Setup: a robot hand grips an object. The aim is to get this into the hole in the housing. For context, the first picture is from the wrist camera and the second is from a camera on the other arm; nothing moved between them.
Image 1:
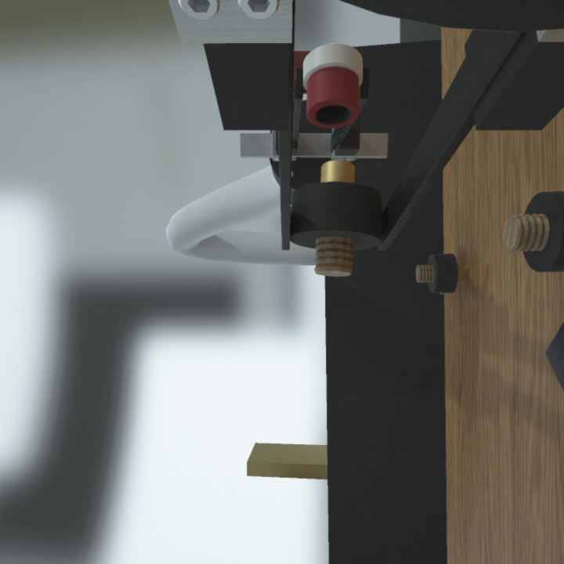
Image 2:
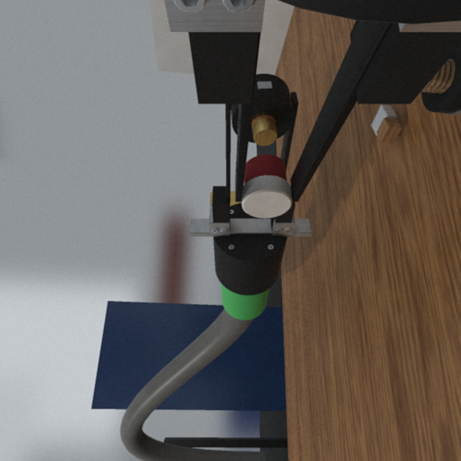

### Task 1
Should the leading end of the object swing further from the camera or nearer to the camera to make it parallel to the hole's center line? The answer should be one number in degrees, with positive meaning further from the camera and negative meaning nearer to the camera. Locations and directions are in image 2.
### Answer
-2

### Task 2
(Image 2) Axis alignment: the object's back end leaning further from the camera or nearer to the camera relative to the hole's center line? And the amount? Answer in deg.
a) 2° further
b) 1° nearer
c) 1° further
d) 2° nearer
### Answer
d

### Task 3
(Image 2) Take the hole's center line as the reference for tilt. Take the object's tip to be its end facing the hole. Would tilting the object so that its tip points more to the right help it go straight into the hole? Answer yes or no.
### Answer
no

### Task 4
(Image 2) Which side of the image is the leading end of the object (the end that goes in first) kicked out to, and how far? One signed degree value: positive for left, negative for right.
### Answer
-3°
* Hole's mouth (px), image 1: (332, 115)
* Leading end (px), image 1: (338, 166)
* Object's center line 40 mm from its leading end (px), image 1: (333, 263)
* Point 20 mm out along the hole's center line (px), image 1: (333, 161)
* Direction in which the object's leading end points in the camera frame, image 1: [0.06, -0.99, 0.11]
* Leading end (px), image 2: (265, 137)
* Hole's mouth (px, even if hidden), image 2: (264, 168)
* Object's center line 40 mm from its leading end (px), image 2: (258, 90)
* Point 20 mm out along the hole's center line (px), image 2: (262, 140)
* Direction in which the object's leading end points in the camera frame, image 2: [0.05, 0.88, -0.48]
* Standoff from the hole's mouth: 2.27 cm
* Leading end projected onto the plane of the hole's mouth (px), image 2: (267, 168)
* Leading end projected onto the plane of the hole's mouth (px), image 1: (337, 114)
